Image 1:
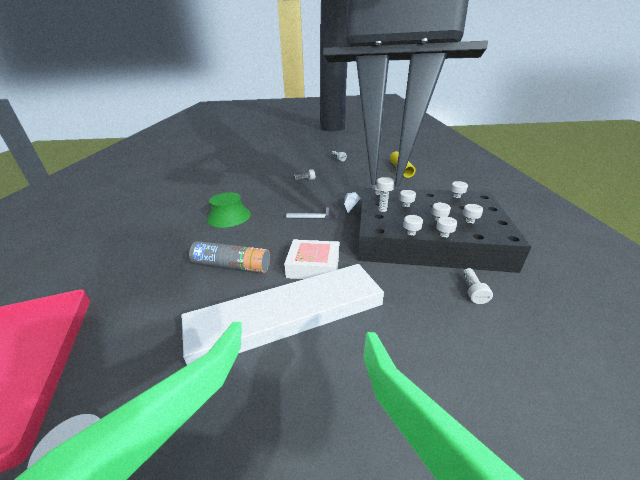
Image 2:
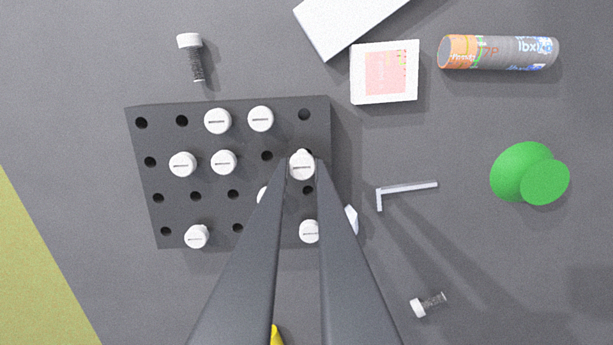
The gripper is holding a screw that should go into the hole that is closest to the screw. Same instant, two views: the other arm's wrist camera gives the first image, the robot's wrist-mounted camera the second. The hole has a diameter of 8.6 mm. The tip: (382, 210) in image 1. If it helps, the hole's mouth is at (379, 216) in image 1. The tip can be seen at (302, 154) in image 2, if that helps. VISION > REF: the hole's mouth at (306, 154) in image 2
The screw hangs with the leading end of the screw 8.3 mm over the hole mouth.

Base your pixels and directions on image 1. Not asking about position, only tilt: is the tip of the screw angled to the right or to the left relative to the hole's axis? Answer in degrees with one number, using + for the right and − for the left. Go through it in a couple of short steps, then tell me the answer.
Tip at (382, 210)
20 mm back along its center line: (384, 190)
If it were straight, that would be at (384, 190)
The difference has a component of 0.0 px to the right
At about 1.13 px/mm, that's 0.0 / 1.13 = 0.0 mm
Its tail end leans asin(0.0 / 20) = 0° that way
Final answer: 0
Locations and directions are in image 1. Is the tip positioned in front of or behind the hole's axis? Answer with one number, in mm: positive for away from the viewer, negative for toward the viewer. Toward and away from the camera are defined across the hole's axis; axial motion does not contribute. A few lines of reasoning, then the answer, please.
Image 1: tip at (382, 210), hole at (379, 216)
Image 2: tip at (302, 154), hole at (306, 154)
Let g be the gap along the axis, d the offset away from image 1's camera, and s the offset to the right in image 1
s ≈ 2.7 mm
In image 1 it looks 6.4 mm out along the axis: 0.88 g + 0.47 d = 6.4
In image 2 it looks 0.2 mm out along the axis: 0.25 g + 0.97 d - 0.03 s = 0.2
Solving: g = 8.3 mm, d = -1.8 mm
Final answer: -1.8
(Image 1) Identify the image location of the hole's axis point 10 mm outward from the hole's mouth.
(380, 207)
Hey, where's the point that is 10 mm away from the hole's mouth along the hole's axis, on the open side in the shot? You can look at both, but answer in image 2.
(306, 158)
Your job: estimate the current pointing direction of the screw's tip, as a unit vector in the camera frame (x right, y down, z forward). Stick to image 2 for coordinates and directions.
[-0.01, -0.31, 0.95]
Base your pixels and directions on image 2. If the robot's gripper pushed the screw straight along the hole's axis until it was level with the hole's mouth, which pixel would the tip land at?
(302, 151)
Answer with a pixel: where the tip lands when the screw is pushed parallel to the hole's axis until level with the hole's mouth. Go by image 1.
(381, 217)
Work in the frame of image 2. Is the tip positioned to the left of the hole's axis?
yes
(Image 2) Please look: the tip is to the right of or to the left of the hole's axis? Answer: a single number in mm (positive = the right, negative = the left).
-2.7
